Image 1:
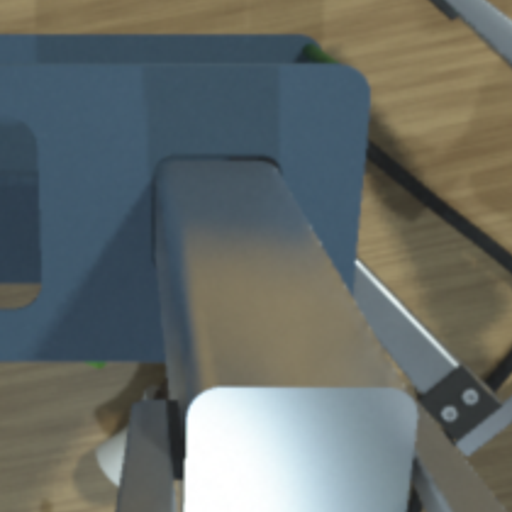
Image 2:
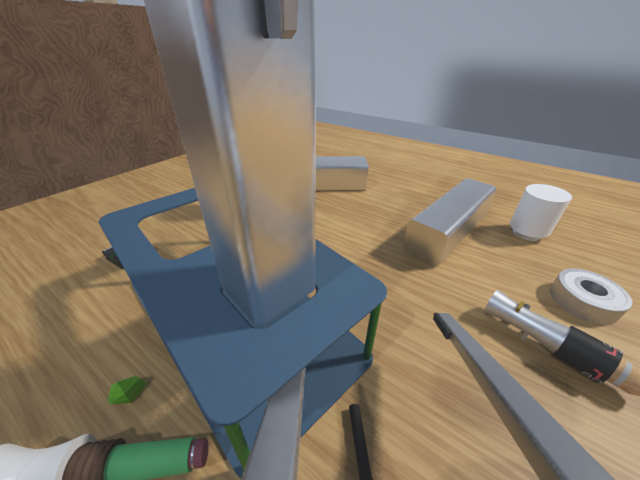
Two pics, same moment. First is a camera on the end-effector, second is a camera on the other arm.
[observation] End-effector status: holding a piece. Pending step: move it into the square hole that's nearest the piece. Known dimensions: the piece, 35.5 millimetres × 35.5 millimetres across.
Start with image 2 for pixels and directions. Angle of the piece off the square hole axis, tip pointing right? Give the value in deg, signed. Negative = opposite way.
0

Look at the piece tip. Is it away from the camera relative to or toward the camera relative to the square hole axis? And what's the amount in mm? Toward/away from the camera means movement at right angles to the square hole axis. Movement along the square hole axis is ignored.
0.0 mm

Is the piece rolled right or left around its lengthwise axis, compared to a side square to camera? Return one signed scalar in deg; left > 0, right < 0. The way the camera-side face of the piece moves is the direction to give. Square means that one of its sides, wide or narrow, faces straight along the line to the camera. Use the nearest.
-29
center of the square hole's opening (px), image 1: x=216, y=216
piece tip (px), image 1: x=216, y=219
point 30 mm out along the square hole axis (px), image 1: x=228, y=256
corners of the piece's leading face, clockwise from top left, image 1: x=157, y=161, x=280, y=161, x=273, y=274, x=155, y=274
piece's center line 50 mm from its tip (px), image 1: x=239, y=292
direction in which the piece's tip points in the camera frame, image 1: [0.00, -0.31, 0.95]
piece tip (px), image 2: x=268, y=285
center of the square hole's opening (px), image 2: x=269, y=288
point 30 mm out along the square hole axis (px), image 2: x=262, y=238
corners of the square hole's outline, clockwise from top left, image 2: x=217, y=286, x=277, y=255, x=321, y=289, x=258, y=332
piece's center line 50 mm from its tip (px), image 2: x=256, y=192
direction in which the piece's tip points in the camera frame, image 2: [-0.01, 0.81, 0.59]
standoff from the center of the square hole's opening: 2.0 mm
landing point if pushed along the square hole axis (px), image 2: x=269, y=288
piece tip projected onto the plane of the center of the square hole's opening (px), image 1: x=216, y=216
